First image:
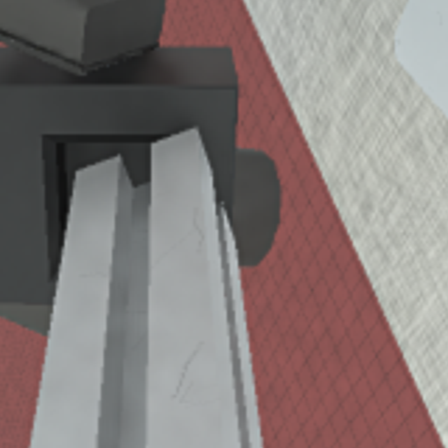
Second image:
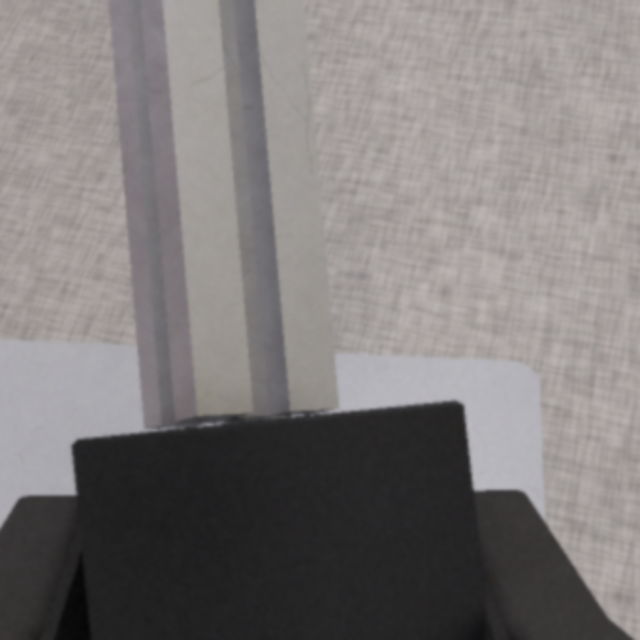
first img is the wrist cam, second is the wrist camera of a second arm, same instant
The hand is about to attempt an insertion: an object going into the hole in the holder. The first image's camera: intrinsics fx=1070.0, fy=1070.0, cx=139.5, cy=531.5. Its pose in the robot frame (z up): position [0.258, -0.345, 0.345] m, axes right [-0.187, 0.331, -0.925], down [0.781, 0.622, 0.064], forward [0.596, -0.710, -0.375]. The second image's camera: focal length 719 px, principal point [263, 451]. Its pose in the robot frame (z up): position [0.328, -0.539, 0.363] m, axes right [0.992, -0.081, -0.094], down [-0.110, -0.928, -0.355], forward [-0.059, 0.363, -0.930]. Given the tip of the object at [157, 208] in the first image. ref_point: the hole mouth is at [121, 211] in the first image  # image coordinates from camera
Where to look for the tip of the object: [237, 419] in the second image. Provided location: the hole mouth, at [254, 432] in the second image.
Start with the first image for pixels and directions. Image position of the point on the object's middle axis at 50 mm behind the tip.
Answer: [156, 363]

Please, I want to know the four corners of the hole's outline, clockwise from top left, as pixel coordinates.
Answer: [54, 146], [186, 147], [183, 271], [60, 271]

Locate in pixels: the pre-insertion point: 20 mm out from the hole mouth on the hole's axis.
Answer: [117, 260]

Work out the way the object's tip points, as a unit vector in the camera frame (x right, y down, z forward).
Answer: [0.01, -0.62, 0.78]

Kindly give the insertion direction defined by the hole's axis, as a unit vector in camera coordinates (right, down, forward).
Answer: [0.02, -0.60, 0.80]

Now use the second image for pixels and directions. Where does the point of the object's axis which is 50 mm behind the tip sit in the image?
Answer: [206, 57]

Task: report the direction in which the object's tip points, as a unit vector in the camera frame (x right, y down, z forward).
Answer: [0.09, 1.00, -0.02]

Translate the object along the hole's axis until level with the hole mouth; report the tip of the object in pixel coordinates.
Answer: [239, 435]

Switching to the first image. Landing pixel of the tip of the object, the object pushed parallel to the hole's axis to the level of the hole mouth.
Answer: [157, 203]

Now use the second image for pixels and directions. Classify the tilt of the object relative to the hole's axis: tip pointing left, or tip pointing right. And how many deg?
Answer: Left, 1.4°

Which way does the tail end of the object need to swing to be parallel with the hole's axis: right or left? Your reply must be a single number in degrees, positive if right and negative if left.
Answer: -1.4

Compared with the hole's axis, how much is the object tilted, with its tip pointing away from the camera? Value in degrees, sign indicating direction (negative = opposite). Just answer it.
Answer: -0.3

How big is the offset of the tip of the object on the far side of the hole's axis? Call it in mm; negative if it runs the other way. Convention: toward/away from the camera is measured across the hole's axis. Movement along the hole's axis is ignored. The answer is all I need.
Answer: 5.7

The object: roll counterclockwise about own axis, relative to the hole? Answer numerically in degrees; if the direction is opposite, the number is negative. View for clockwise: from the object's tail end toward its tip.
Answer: 20.2

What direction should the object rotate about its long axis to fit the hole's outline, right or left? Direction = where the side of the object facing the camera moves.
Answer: Left

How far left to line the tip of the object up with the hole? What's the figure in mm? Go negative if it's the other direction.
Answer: -2.1
